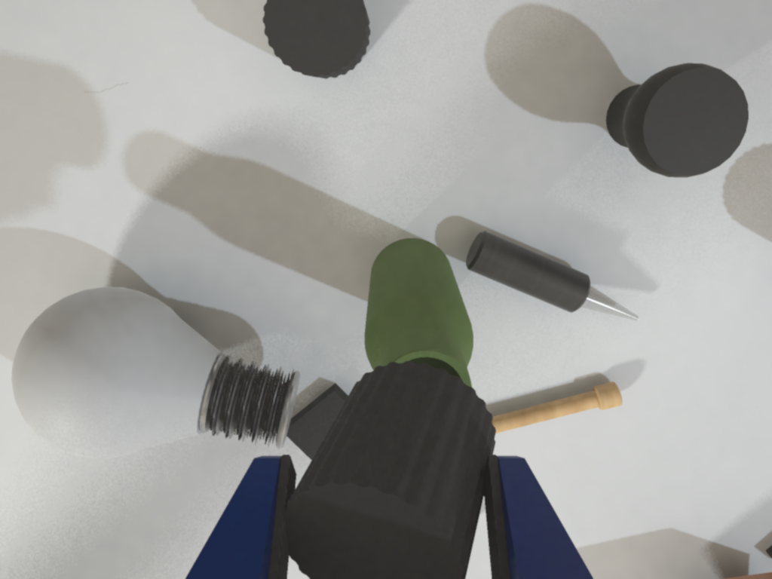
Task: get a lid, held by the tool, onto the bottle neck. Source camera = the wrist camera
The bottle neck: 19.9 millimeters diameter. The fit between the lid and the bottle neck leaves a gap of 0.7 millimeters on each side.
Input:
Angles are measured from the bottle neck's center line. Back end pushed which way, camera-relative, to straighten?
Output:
Toward the camera.
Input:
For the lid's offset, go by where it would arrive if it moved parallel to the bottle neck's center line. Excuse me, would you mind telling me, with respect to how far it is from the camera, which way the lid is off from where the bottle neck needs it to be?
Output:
Too near the camera
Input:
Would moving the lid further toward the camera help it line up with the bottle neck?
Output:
No
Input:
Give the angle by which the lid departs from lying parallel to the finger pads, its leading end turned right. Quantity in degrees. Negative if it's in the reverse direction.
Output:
17
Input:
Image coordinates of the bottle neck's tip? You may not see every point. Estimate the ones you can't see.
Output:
(425, 392)
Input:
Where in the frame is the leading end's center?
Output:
(419, 424)
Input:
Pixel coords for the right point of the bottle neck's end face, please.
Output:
(472, 388)
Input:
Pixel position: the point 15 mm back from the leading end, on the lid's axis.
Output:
(395, 486)
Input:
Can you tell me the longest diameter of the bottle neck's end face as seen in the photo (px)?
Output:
94
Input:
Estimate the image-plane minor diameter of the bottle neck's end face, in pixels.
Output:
85
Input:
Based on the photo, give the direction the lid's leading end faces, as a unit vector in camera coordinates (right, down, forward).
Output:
[0.29, -0.47, 0.84]
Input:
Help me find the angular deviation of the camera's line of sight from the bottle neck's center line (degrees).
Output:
27
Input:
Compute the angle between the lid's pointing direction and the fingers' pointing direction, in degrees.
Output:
29
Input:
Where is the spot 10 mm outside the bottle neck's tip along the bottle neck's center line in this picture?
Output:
(427, 416)
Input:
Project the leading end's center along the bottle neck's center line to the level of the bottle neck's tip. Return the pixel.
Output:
(415, 375)
